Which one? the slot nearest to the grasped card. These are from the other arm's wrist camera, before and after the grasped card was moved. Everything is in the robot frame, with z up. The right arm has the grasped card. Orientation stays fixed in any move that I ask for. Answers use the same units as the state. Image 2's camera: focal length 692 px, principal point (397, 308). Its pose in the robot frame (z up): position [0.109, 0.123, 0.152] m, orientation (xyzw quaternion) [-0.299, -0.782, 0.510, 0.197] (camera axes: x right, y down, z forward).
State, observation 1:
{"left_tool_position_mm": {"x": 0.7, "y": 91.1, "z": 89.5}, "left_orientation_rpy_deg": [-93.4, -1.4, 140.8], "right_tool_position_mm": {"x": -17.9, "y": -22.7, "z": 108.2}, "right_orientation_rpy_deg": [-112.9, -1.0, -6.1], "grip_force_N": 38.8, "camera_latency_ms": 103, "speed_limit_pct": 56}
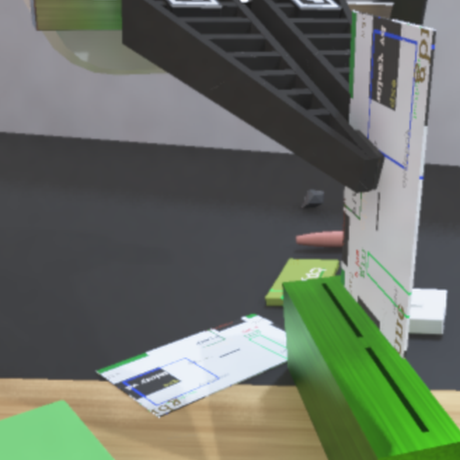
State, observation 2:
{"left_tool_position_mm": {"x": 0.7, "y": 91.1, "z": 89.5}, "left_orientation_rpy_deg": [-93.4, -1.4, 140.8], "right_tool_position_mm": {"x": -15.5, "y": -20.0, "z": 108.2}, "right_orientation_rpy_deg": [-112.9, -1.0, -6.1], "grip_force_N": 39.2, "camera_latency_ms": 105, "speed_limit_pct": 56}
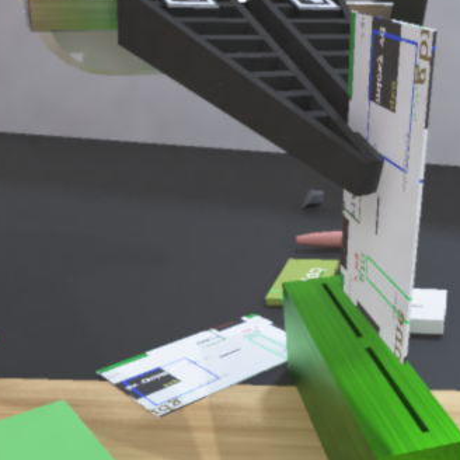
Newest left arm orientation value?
[-93.4, -1.4, 140.8]
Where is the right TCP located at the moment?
{"x": -15.5, "y": -20.0, "z": 108.2}
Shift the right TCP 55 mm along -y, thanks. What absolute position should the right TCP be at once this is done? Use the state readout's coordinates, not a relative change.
{"x": -15.5, "y": -75.0, "z": 108.2}
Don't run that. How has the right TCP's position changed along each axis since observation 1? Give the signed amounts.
{"x": 2.4, "y": 2.7, "z": 0.0}
